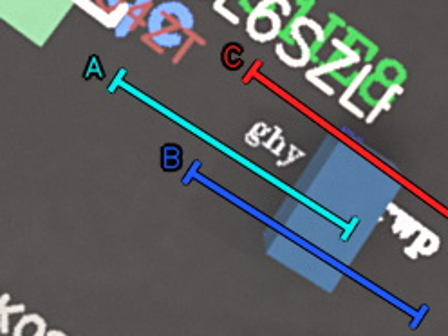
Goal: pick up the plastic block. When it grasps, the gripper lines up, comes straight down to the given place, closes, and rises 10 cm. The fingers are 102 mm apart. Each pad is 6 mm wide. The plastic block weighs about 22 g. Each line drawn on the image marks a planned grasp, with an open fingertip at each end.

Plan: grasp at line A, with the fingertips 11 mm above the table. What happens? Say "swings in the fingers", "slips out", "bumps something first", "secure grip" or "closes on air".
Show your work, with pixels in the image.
Open fingertips: (116, 80) and (349, 228)
Way in: a finger hits the plastic block at (357, 252).
Answer: bumps something first
